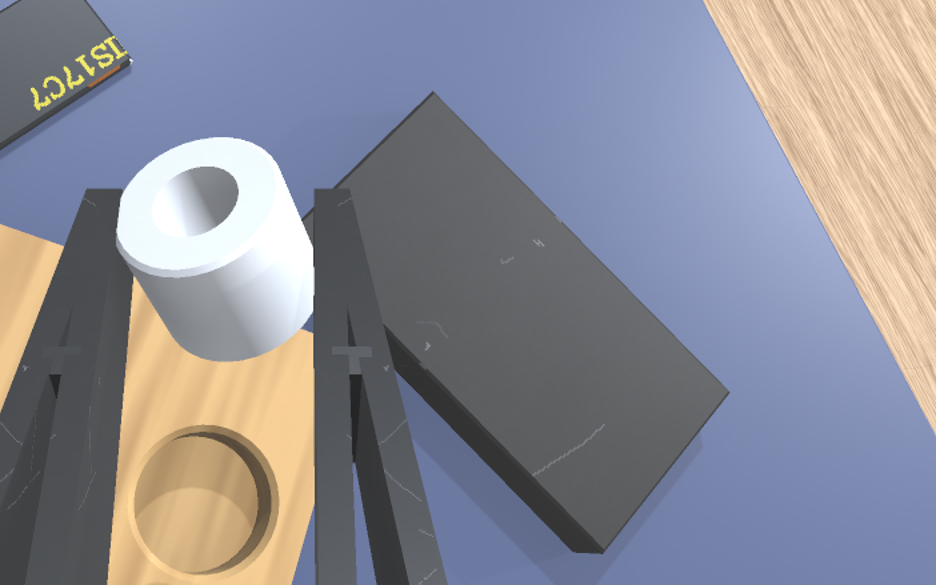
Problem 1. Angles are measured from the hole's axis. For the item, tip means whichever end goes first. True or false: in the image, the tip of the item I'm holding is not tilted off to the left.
True
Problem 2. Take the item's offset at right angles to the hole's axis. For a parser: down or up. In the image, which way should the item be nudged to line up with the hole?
down
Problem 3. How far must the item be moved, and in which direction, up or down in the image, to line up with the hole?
24.5 mm down
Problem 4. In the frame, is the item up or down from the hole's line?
It's up from the line in the frame.
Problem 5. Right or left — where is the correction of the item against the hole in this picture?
Right
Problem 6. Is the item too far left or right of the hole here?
left
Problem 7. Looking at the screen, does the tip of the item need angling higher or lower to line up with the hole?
Higher
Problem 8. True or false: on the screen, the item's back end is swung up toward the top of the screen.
True
